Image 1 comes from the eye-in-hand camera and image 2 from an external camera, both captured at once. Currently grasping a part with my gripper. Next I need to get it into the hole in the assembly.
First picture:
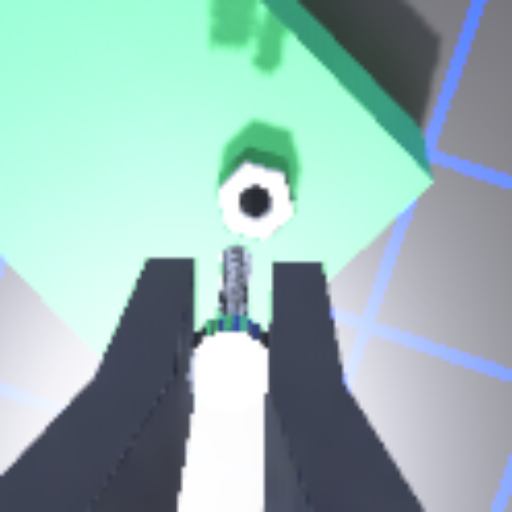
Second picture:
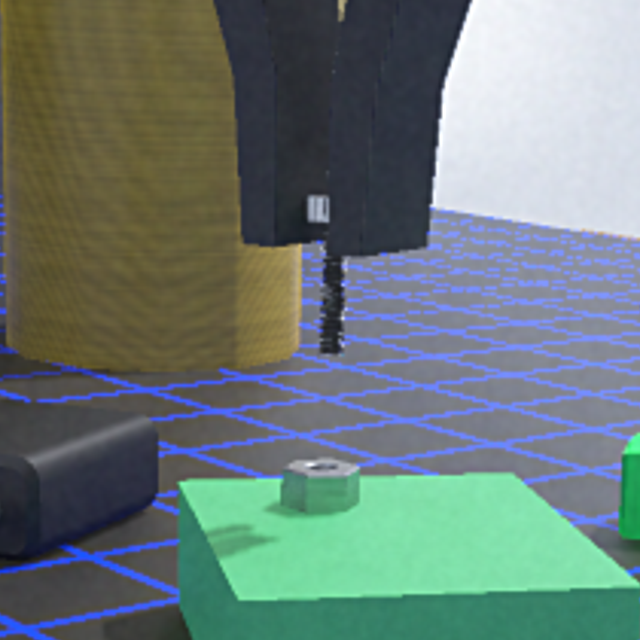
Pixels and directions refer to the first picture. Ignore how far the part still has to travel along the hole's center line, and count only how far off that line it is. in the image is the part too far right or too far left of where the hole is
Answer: too far left

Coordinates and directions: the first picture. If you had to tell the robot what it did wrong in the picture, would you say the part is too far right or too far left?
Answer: I'd say it's too far left.

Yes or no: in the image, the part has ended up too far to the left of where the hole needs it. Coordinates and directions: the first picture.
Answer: Yes

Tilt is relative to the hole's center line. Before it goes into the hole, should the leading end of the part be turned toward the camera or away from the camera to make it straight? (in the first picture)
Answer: away

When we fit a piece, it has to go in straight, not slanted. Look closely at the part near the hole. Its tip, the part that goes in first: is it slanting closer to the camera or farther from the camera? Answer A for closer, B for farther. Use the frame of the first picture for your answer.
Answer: A

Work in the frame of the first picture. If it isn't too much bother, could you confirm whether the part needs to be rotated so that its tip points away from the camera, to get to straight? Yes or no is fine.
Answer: Yes
